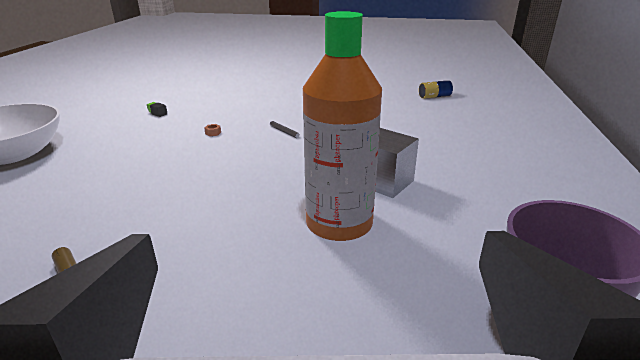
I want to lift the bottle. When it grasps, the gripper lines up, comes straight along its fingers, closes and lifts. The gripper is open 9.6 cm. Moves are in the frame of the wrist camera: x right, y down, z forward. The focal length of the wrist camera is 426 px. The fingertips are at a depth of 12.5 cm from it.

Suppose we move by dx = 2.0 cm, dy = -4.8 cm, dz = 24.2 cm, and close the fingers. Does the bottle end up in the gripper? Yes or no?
Yes

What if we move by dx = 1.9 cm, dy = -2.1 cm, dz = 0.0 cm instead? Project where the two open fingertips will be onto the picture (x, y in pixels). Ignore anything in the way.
(218, 177) and (546, 175)

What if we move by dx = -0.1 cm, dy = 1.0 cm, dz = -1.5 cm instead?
(127, 298) and (500, 294)
